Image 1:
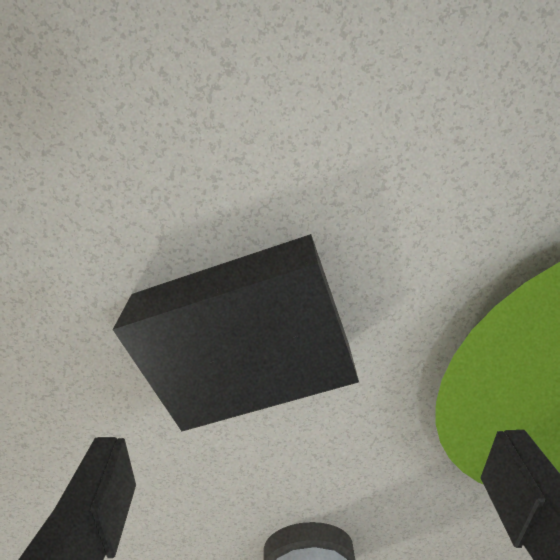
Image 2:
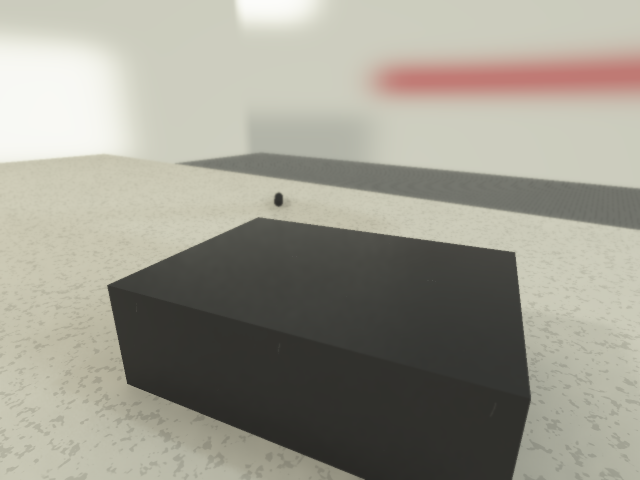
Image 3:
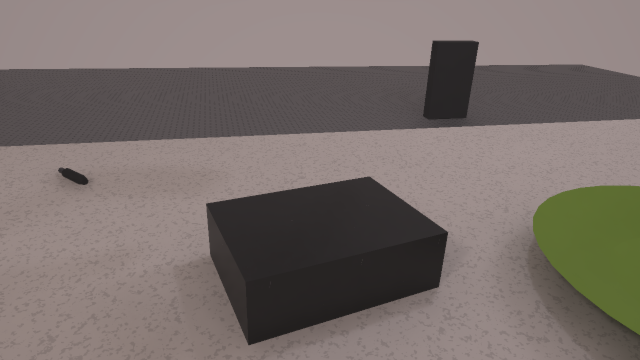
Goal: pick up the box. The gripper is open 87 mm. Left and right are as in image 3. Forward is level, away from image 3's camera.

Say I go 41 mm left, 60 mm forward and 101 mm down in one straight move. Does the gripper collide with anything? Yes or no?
No
